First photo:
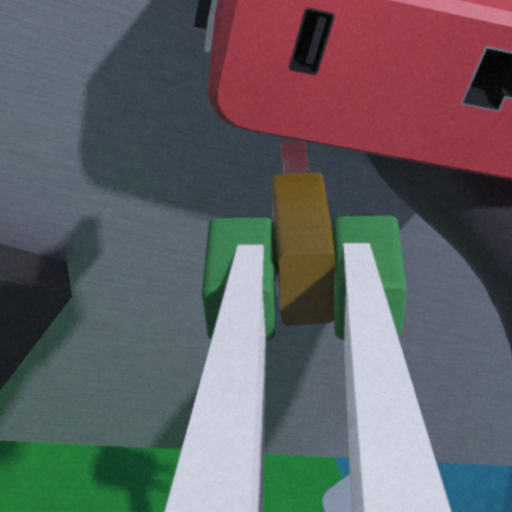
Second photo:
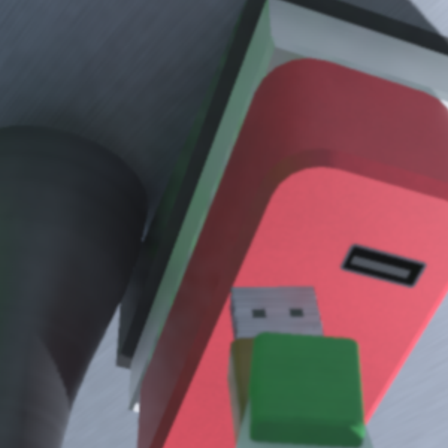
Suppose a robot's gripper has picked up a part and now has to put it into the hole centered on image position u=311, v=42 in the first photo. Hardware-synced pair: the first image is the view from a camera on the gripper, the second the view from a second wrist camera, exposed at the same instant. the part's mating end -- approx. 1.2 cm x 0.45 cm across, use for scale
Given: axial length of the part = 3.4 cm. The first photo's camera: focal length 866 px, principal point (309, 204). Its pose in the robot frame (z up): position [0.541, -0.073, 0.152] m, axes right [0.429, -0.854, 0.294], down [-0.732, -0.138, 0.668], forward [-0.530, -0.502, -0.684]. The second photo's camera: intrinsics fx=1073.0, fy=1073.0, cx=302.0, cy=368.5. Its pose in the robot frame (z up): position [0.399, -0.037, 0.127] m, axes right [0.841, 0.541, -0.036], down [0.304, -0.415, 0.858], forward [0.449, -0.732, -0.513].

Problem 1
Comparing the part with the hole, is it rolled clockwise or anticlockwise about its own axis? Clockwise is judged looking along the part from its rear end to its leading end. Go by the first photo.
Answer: anticlockwise
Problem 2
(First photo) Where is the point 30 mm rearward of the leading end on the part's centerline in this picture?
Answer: (305, 275)
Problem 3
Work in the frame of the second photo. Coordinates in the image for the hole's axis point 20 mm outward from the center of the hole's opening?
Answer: (399, 354)
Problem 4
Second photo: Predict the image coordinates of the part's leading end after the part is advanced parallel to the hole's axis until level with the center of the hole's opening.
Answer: (268, 240)
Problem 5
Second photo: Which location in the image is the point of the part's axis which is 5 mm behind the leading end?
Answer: (275, 321)
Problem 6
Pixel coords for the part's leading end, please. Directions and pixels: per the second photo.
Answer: (271, 296)
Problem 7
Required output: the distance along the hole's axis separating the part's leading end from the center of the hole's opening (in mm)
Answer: 13 mm
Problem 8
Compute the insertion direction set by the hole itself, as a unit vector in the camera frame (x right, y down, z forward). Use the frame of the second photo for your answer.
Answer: [-0.06, -0.70, 0.71]
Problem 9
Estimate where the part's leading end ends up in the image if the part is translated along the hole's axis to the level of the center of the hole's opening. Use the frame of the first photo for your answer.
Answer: (291, 127)
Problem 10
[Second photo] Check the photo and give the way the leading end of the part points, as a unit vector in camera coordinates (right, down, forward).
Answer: [-0.14, -0.73, 0.67]
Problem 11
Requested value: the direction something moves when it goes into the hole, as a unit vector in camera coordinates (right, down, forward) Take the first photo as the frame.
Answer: [-0.04, -0.65, 0.76]
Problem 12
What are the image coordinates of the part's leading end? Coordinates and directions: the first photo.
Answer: (293, 168)
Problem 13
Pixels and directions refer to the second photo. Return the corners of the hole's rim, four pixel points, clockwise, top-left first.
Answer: (353, 245), (425, 264), (412, 286), (341, 268)
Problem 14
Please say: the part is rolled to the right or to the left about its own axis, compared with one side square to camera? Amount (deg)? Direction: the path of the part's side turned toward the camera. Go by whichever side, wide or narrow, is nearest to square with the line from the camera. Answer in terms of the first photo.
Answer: right, 4 deg
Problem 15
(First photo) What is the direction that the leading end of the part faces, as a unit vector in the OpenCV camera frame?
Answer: [-0.08, -0.58, 0.81]
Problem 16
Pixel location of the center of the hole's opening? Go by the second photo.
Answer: (383, 266)
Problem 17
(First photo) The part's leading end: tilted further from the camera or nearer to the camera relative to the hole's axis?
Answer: further
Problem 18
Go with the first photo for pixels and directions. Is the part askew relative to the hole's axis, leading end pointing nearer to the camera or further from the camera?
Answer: further
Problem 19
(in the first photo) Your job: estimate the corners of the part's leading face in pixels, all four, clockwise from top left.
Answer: (279, 141), (305, 140), (305, 195), (281, 196)
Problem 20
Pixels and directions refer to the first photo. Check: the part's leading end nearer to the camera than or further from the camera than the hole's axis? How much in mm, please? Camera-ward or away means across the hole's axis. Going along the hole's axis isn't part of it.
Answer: further, 18 mm
